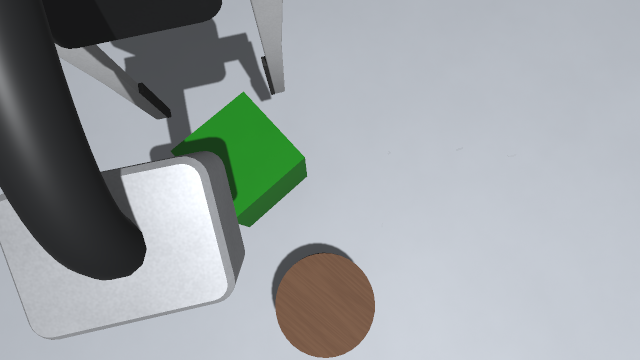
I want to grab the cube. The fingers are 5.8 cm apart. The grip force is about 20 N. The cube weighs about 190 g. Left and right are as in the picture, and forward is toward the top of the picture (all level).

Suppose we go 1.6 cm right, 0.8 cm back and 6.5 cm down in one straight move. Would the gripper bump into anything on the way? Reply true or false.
true
